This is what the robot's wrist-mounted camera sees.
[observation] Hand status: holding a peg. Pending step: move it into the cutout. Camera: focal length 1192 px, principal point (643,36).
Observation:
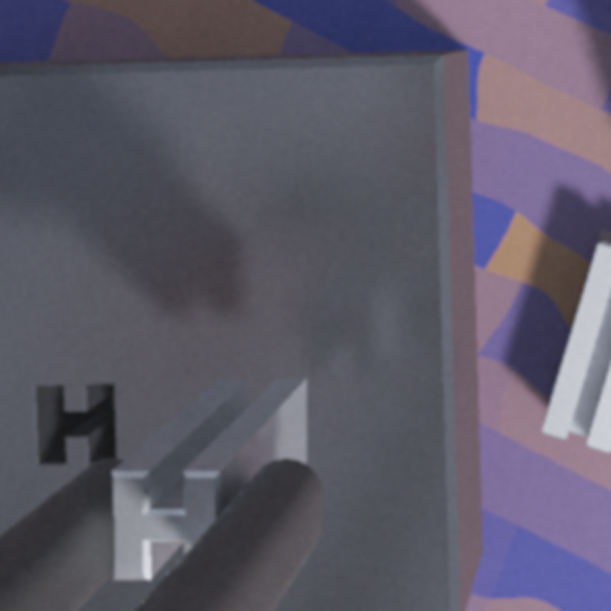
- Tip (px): (264,420)
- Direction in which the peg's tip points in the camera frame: [0.00, -0.02, 1.00]
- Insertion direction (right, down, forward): [0.00, -0.02, 1.00]
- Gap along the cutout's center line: 1.9 cm
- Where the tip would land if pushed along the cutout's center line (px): (306,374)
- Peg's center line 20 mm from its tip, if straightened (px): (206,482)
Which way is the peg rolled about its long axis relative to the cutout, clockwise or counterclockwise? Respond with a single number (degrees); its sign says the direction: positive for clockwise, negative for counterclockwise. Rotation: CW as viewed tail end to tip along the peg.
2
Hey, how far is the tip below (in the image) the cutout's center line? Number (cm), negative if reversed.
-0.7
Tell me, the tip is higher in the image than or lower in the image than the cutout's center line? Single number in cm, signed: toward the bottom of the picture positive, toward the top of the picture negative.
-0.7
